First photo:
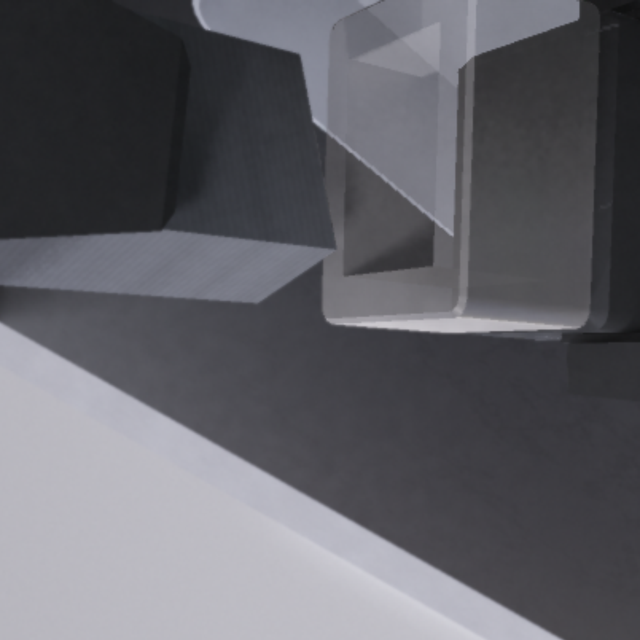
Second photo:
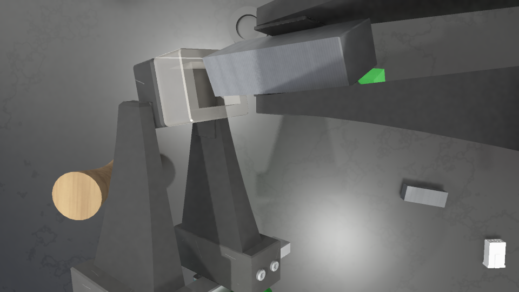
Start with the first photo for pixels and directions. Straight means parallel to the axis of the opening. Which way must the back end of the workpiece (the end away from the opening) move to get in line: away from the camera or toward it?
Away from the camera
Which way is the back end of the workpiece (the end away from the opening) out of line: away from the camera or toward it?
Toward it
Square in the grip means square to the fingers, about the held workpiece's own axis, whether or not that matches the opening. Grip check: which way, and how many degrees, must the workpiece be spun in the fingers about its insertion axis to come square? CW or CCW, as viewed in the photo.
CW 26°
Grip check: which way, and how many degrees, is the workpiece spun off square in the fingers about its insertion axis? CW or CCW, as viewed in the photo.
CCW 26°
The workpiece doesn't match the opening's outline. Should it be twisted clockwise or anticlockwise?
clockwise
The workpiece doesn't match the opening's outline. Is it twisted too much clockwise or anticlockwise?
anticlockwise
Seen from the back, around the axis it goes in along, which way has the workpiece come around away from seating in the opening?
Counterclockwise
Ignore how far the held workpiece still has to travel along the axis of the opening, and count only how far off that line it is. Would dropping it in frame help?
No
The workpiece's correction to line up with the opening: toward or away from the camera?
Toward
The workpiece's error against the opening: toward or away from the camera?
Away
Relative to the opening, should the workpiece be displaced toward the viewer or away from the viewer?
Toward the viewer
